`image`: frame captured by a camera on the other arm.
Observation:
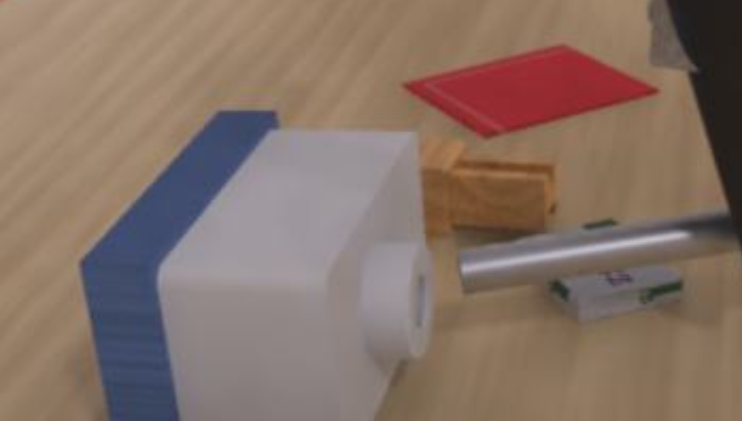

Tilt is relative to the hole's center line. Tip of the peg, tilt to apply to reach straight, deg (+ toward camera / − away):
-14.7°
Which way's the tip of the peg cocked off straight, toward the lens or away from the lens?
Toward
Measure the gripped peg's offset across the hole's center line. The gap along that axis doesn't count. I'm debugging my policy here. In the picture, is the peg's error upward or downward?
Upward
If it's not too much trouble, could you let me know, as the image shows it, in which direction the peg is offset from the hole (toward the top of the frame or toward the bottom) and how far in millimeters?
Toward the top of the frame, 5.7 mm
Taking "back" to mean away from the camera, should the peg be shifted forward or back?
forward
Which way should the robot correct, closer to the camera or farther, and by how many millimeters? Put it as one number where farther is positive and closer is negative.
-12.1 mm
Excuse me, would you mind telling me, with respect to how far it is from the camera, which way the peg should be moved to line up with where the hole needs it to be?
Nearer the camera
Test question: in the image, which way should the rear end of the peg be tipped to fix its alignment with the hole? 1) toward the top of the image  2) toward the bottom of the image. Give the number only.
2
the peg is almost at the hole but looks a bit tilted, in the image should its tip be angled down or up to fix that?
its tip should be angled up.
